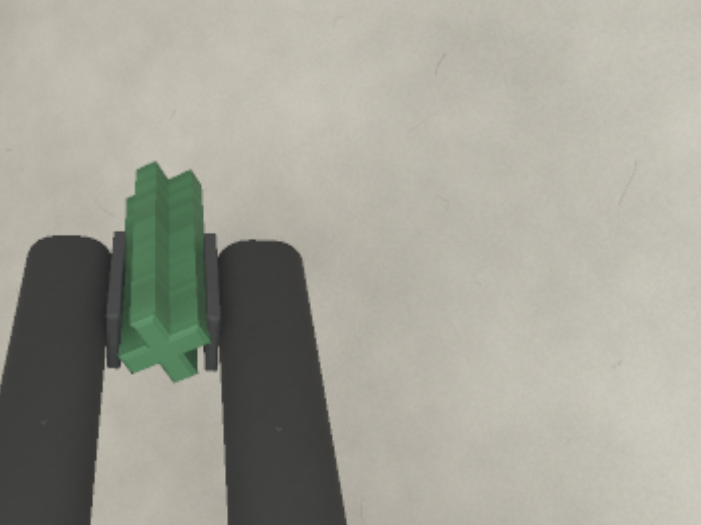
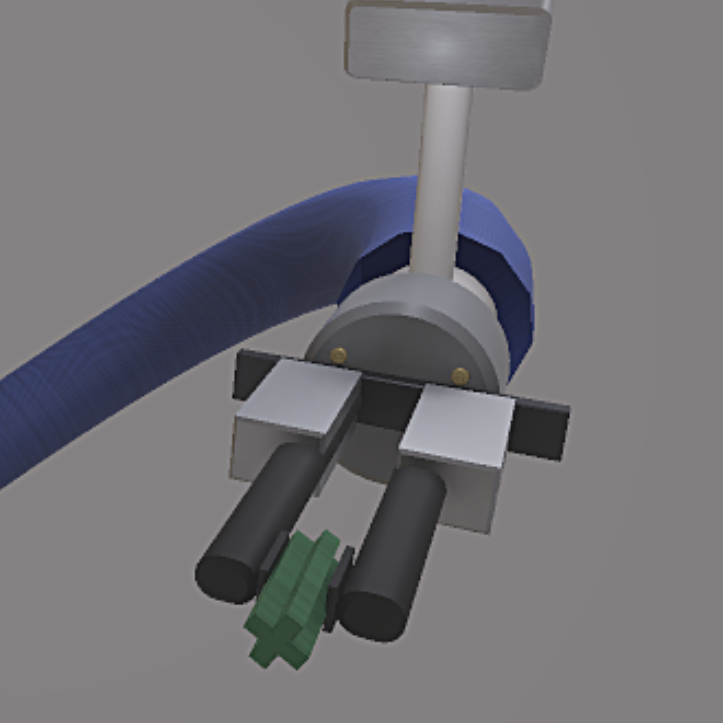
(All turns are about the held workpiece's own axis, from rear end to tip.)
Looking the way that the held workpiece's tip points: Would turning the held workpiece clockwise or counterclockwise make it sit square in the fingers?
clockwise

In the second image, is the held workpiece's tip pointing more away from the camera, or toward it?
toward
